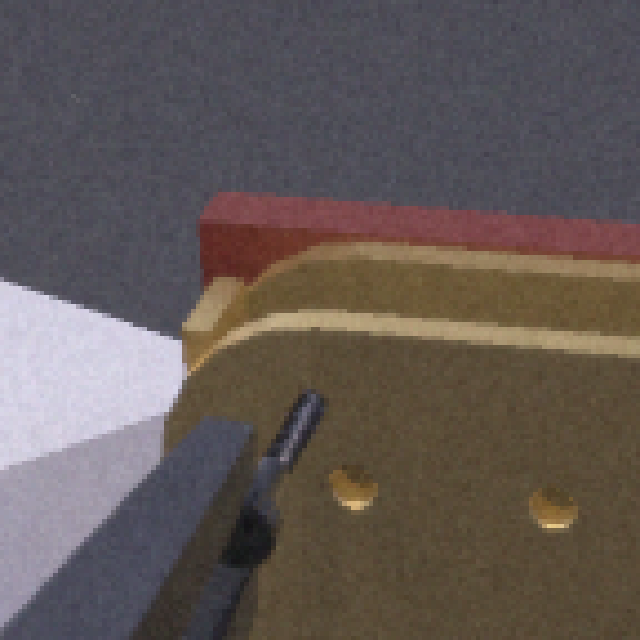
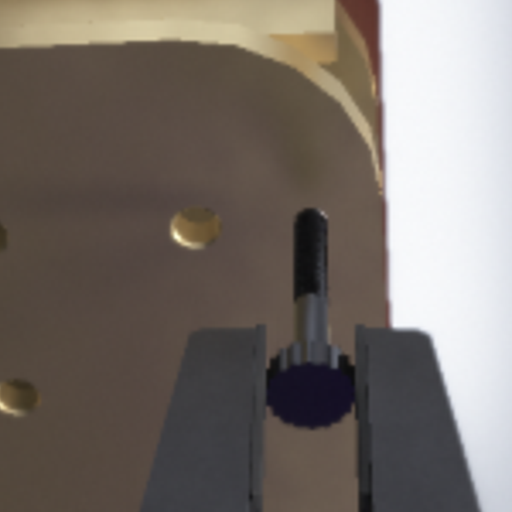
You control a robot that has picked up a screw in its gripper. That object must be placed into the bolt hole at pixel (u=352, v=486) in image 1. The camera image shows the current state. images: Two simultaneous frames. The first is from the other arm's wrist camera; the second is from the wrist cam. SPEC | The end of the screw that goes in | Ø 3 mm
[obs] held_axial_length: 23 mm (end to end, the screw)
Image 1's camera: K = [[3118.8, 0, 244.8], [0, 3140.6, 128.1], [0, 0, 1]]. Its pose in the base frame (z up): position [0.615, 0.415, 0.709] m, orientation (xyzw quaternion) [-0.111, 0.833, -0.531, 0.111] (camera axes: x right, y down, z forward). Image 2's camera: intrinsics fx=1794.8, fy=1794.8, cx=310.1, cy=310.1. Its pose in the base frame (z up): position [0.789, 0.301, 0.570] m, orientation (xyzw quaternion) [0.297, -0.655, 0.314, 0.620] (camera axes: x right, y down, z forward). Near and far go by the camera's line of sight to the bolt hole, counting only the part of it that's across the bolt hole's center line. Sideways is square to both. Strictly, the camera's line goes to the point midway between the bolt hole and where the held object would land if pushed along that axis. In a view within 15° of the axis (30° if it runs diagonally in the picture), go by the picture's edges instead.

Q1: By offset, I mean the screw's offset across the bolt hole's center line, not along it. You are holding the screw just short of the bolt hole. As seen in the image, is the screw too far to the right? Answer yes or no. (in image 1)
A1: No
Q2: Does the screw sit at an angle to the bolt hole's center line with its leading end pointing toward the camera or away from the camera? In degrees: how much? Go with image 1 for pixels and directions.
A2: 0 degrees
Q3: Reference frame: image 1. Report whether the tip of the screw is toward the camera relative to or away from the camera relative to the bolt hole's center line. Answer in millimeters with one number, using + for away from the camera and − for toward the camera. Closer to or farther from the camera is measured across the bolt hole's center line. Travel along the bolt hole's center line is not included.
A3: -8.1
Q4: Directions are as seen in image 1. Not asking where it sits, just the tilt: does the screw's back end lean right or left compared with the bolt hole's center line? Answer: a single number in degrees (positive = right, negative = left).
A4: 0
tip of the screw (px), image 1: (312, 403)
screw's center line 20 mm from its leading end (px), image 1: (248, 514)
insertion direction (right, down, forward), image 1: [0.30, -0.41, 0.86]
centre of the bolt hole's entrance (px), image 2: (196, 227)
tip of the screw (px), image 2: (310, 220)
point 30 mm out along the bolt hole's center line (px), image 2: (177, 455)
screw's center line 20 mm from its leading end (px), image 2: (310, 367)
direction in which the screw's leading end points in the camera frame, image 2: [0.00, -0.63, 0.78]
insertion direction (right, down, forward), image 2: [0.00, -0.63, 0.78]
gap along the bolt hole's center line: 3.1 mm
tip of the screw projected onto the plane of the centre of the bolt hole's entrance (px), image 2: (310, 200)
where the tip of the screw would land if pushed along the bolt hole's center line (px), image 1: (321, 387)
